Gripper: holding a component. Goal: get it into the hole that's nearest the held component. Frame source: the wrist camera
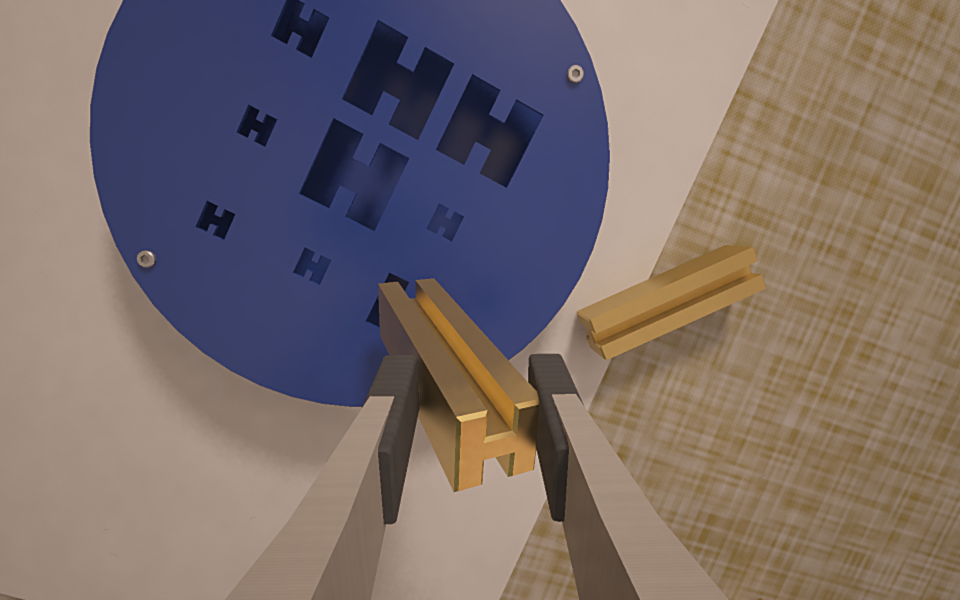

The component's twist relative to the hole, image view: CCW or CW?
CCW
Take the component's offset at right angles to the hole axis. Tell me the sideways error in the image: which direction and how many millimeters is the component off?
Right, 2 mm
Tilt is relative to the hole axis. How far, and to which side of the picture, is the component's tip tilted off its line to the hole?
18° to the left
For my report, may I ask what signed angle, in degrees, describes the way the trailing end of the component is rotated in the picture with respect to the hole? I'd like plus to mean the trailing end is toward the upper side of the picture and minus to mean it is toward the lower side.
-14°
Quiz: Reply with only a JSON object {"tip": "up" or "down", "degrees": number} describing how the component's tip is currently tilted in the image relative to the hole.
{"tip": "up", "degrees": 14}
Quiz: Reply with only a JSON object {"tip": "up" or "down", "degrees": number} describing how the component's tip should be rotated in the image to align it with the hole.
{"tip": "down", "degrees": 14}
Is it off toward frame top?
Yes
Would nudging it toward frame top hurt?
Yes
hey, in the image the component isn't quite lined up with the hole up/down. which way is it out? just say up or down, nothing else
up
